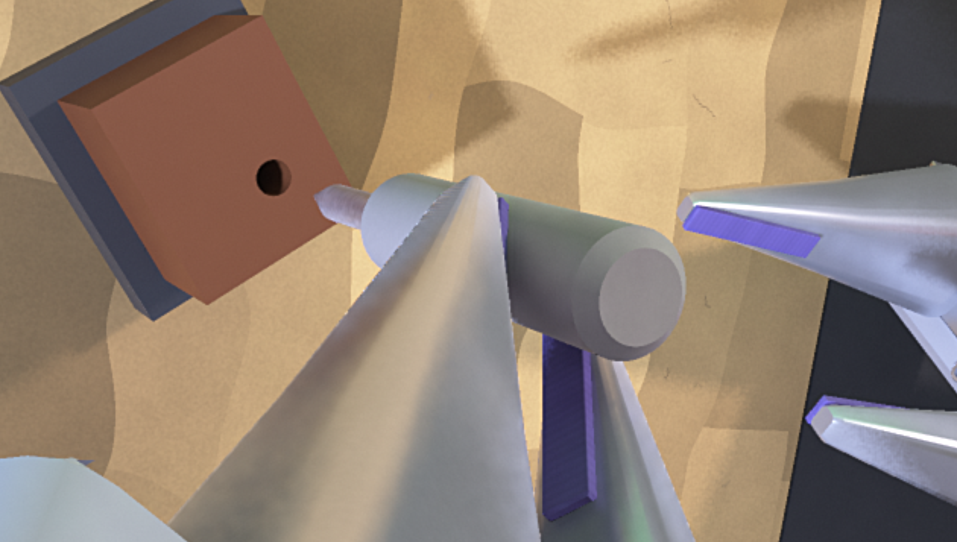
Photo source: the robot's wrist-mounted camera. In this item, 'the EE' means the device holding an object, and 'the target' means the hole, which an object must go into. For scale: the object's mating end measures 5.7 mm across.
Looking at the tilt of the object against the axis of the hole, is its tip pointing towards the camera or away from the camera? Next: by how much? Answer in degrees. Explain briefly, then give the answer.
Tip at [316, 196]
50 mm back along its center line: [461, 241]
If it were straight, that would be at [461, 241]
The difference has a component of 0.0 px towards the camera
At about 6.95 px/mm, that's 0.0 / 6.95 = 0.0 mm
Its rear end leans asin(0.0 / 50) = 0° that way
Answer: 0°
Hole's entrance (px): [273, 177]
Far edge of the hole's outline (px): [290, 183]
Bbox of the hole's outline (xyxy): [256, 159, 291, 196]
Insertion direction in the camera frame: [-0.51, -0.15, 0.85]
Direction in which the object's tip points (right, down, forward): [-0.51, -0.15, 0.85]
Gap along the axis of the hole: 21.4 mm
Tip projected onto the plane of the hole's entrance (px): [270, 181]
